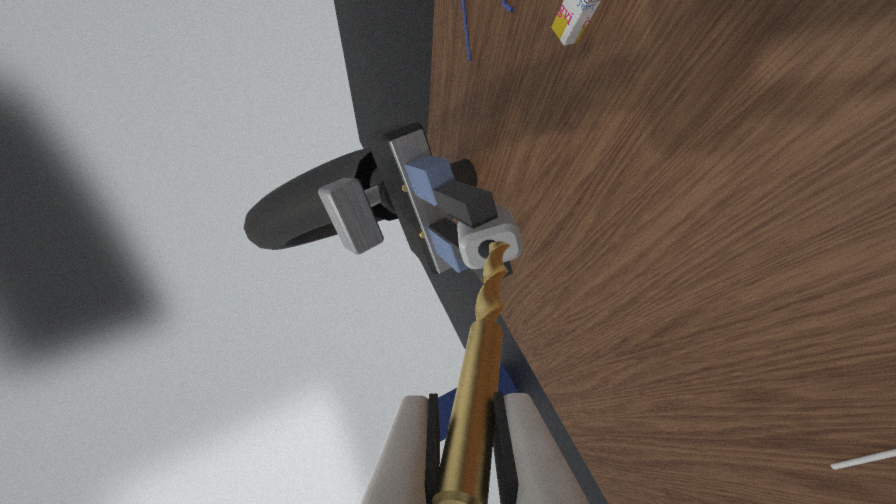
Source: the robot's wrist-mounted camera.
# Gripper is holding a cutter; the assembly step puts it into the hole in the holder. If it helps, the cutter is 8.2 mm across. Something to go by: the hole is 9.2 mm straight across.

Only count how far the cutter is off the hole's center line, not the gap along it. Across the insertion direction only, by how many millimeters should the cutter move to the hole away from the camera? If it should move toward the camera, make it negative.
+7 mm
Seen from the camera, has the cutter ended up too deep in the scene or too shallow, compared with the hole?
Too shallow
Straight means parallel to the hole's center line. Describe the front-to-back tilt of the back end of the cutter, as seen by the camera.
Leaning toward the camera
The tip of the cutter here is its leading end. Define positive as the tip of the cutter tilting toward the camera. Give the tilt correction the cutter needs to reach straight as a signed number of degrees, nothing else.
4
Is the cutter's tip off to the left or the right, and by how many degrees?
The right, 11°
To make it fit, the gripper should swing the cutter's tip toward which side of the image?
Left
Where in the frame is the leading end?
(499, 245)
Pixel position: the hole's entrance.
(489, 249)
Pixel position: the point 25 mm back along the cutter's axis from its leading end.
(494, 278)
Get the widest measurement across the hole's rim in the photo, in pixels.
22
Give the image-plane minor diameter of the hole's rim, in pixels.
19
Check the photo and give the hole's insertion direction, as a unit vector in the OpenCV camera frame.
[-0.01, -0.44, 0.90]
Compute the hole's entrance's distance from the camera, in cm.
14.7 cm
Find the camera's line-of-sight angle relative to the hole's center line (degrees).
27
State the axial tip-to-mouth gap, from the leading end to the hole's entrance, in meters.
0.012
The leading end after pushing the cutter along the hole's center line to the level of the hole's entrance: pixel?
(495, 232)
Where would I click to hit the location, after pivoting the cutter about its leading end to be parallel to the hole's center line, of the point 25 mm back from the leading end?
(510, 279)
